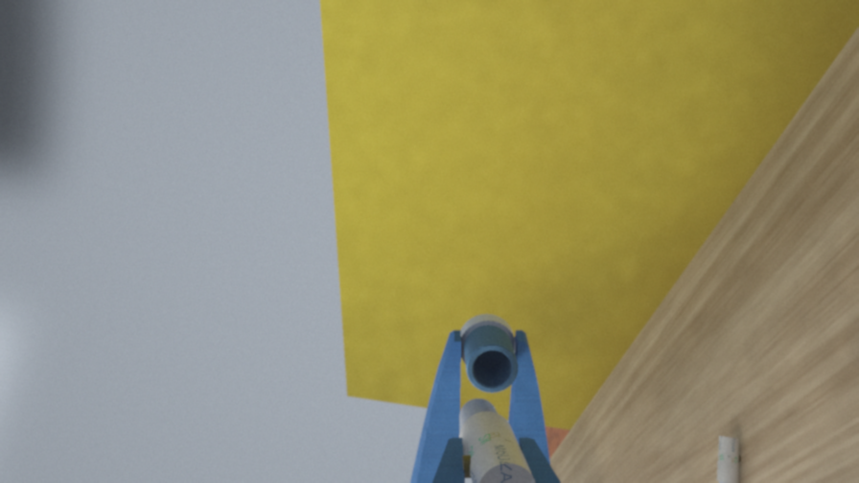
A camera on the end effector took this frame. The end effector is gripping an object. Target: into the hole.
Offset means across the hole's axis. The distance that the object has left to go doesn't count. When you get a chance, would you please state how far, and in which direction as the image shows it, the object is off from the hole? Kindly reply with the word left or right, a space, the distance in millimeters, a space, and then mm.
left 6.5 mm
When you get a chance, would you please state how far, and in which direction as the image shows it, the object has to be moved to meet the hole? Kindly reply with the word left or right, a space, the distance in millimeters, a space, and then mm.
right 6.5 mm
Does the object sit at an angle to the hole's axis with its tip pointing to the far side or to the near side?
far side
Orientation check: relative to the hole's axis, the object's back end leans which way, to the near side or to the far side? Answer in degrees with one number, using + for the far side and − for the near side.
-7
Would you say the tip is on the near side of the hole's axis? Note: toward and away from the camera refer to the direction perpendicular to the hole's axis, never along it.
no
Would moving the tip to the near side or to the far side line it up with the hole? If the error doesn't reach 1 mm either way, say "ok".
near side
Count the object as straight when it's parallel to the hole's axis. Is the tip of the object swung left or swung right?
It's swung left.
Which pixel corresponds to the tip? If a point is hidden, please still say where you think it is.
(477, 416)
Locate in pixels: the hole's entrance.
(492, 369)
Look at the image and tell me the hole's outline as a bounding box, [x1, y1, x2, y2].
[473, 350, 511, 387]
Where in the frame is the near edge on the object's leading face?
(474, 399)
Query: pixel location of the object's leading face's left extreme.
(460, 419)
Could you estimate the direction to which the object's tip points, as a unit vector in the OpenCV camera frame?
[-0.06, -0.06, 1.00]
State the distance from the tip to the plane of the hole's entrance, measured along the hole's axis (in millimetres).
8.1 mm
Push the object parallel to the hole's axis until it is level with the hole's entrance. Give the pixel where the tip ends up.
(476, 403)
